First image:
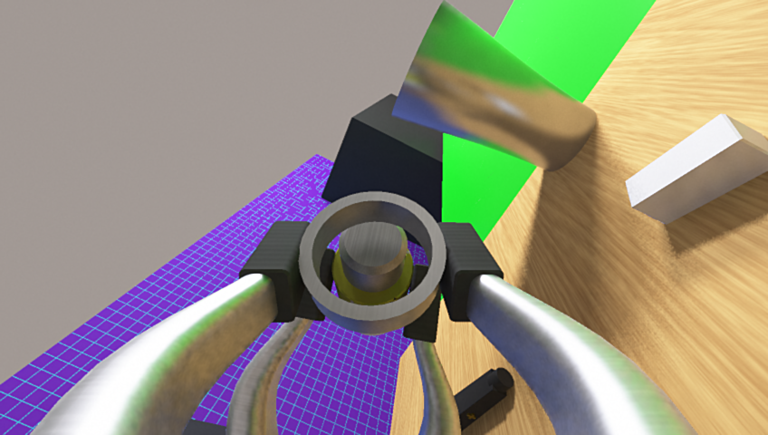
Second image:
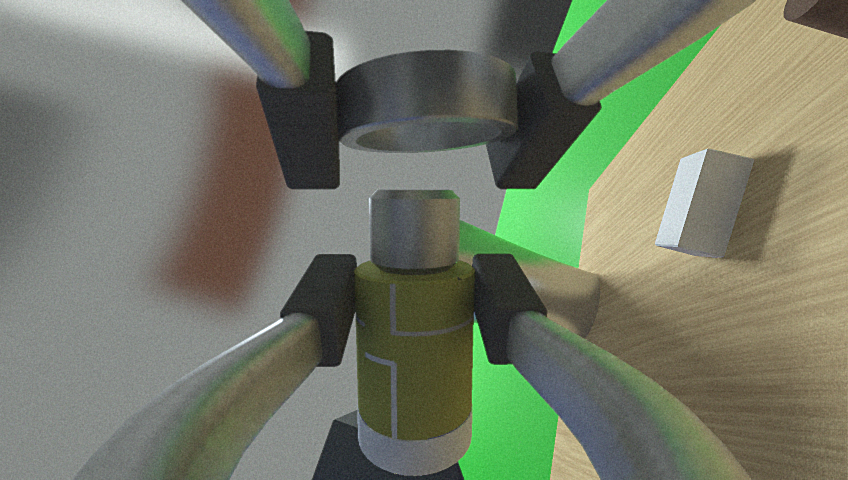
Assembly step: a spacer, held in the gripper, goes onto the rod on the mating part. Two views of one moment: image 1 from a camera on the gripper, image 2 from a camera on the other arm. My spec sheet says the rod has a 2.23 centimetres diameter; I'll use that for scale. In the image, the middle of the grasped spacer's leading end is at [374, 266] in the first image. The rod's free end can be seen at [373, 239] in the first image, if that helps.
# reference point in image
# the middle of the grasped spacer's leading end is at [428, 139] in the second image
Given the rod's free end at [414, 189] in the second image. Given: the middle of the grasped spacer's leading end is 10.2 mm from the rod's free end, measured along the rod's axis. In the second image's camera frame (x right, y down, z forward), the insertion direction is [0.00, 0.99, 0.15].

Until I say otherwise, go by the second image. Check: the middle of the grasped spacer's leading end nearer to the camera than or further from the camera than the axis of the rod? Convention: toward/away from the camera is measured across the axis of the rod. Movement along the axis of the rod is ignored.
Nearer
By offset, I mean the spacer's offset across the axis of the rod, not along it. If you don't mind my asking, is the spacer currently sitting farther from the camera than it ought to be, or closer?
closer
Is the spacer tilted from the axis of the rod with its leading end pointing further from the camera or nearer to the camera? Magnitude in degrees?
Nearer, 3°
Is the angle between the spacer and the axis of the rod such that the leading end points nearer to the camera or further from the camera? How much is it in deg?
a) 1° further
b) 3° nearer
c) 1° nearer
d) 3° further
b
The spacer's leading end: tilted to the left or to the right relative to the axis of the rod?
Right
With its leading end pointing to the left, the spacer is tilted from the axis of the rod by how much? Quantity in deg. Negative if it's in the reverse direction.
-3
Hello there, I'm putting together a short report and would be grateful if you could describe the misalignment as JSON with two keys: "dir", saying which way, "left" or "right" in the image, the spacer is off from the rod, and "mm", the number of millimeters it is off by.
{"dir": "right", "mm": 3.0}
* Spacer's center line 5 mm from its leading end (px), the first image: [373, 257]
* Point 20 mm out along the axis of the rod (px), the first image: [373, 203]
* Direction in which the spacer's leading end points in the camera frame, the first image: [0.02, 0.59, 0.81]
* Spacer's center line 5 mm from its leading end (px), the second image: [426, 114]
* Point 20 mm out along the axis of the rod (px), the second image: [414, 104]
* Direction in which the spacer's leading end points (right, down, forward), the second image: [0.06, 0.99, 0.10]
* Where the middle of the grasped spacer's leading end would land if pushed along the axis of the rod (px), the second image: [427, 189]
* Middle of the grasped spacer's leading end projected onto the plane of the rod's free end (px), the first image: [373, 280]
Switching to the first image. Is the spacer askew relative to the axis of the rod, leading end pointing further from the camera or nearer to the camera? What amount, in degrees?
Nearer, 3°
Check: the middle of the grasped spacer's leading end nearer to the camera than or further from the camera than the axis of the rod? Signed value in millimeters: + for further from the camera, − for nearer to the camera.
-13.5
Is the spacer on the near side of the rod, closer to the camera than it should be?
Yes
